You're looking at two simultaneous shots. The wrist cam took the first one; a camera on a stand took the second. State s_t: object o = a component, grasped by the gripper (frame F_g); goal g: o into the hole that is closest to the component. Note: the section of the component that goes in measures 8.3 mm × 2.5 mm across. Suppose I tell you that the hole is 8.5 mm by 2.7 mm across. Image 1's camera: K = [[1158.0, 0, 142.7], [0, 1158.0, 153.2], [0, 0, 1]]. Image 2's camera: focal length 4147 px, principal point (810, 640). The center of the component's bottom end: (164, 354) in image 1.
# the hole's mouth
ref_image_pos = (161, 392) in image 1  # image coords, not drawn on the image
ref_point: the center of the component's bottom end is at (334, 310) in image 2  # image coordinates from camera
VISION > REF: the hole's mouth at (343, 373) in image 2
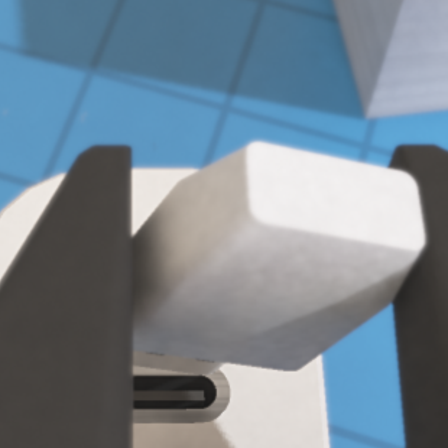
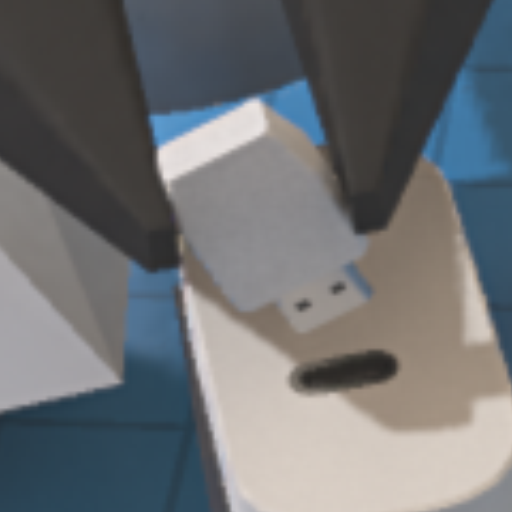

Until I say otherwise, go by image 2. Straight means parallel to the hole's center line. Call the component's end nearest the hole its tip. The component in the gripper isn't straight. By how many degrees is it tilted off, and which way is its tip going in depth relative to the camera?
3°, tip away from the camera

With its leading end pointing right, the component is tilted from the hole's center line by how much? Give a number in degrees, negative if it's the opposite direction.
21

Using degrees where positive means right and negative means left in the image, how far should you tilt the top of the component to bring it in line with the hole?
21°

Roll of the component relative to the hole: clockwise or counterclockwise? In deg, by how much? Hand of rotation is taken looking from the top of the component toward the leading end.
0°
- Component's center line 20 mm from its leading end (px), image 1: (297, 232)
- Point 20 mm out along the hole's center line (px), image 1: (166, 285)
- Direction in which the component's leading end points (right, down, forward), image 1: [-0.37, 0.49, 0.79]
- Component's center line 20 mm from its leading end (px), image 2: (235, 172)
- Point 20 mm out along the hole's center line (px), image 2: (322, 212)
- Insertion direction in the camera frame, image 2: [0.02, 0.69, 0.72]
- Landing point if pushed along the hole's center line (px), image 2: (342, 373)
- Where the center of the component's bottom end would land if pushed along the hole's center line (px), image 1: (162, 392)

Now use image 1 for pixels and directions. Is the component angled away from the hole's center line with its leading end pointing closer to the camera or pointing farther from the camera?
Closer

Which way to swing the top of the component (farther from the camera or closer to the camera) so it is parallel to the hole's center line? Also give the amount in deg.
Closer, 2°
